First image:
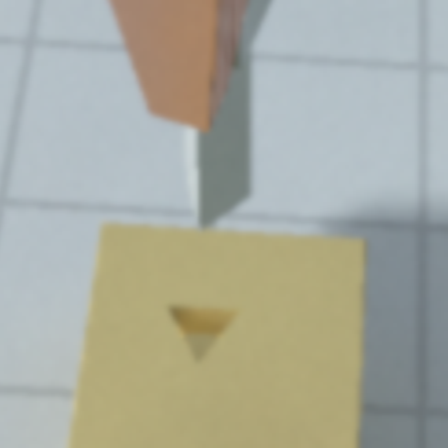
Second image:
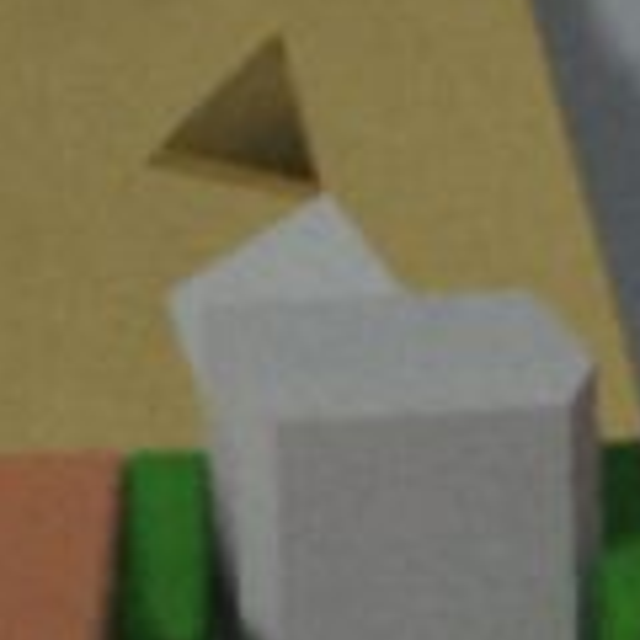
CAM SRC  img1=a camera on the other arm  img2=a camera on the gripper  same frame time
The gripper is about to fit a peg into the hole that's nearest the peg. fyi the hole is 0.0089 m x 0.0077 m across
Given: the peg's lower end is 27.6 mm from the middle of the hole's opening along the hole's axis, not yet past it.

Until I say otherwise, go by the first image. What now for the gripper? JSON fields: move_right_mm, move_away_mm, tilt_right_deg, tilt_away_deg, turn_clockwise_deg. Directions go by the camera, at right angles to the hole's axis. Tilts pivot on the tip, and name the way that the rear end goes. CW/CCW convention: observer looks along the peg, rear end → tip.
{"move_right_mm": -1.0, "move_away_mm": 1.7, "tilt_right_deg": 1, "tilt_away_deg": -1, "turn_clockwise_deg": -14}
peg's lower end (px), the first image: (212, 202)
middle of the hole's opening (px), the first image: (202, 325)
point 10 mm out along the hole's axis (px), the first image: (202, 279)
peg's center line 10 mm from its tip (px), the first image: (211, 144)
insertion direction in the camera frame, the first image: [-0.08, 0.66, 0.75]
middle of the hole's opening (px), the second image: (250, 133)
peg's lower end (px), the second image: (275, 290)
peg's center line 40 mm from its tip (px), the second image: (420, 549)
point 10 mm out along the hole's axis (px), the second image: (268, 171)
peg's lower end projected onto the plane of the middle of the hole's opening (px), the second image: (225, 166)
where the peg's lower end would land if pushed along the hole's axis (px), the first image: (210, 337)
